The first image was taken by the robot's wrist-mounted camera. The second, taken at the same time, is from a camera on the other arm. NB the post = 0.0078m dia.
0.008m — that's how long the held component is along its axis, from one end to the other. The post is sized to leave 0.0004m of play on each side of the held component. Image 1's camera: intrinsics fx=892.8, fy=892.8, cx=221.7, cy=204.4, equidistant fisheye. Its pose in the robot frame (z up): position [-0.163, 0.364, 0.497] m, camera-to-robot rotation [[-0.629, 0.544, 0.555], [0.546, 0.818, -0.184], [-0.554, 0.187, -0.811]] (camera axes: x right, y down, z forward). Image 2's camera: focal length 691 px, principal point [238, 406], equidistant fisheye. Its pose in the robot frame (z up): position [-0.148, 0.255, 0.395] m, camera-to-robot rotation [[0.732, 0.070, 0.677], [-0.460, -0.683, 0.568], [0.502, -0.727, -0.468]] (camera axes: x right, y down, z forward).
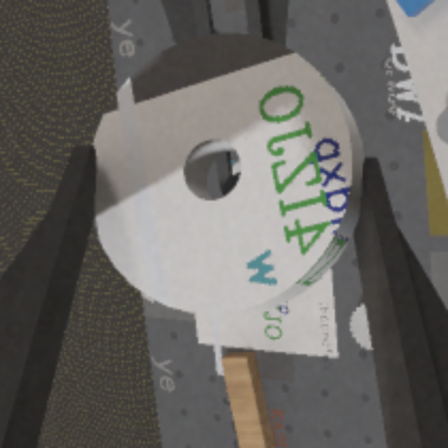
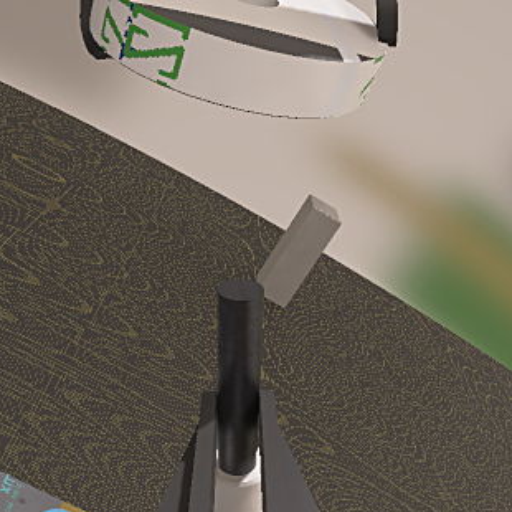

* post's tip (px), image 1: [242, 192]
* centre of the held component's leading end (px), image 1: [233, 179]
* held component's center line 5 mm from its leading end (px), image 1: [220, 173]
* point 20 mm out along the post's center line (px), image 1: [234, 198]
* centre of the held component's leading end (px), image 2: [231, 47]
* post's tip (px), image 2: [240, 289]
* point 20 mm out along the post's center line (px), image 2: [243, 175]
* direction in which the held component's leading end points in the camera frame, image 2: [-0.27, 0.60, 0.75]
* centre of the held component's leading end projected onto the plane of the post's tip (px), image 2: [228, 300]
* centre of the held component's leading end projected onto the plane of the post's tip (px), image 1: [251, 171]

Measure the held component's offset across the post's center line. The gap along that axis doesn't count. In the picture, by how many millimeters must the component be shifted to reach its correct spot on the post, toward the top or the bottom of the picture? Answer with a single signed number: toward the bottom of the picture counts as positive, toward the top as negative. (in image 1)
+4.0 mm

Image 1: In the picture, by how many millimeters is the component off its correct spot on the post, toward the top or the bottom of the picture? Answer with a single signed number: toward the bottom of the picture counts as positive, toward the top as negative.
-4.0 mm

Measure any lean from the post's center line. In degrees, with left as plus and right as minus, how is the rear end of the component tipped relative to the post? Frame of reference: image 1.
+17°

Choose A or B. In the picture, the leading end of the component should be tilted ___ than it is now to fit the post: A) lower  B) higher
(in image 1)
B

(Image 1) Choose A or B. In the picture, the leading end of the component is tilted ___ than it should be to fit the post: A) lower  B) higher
A

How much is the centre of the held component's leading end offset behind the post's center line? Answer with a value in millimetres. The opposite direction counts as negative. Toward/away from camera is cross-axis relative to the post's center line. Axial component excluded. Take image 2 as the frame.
-3.8

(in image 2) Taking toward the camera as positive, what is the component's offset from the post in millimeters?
3.8 mm
